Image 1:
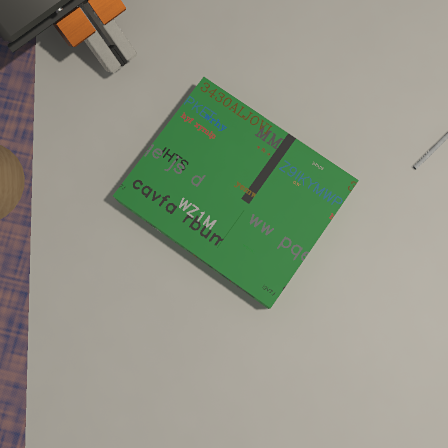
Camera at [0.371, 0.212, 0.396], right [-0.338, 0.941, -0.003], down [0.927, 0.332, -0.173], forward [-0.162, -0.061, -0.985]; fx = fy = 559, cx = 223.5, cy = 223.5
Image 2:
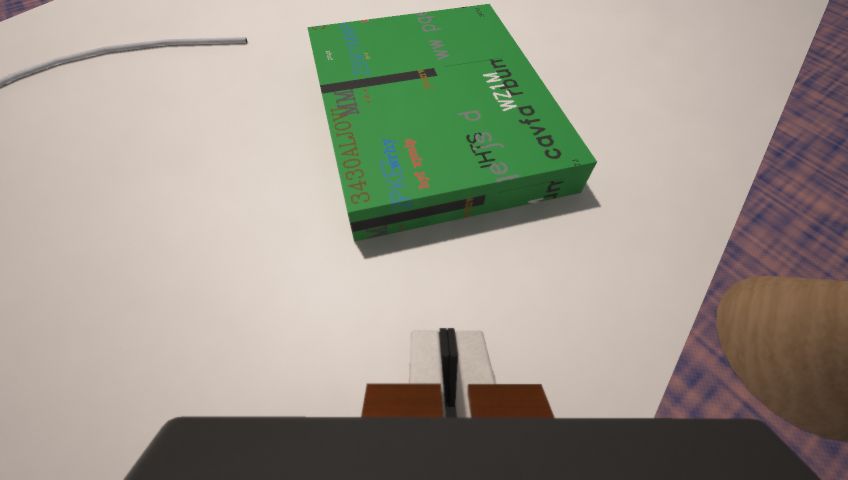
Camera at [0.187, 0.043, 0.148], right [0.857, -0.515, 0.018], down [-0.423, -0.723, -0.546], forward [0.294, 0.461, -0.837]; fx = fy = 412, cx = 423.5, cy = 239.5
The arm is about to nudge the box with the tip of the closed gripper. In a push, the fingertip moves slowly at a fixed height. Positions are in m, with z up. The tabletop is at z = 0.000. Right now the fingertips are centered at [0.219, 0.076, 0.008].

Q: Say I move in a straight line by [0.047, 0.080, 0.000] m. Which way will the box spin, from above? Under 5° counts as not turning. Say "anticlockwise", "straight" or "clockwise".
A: straight
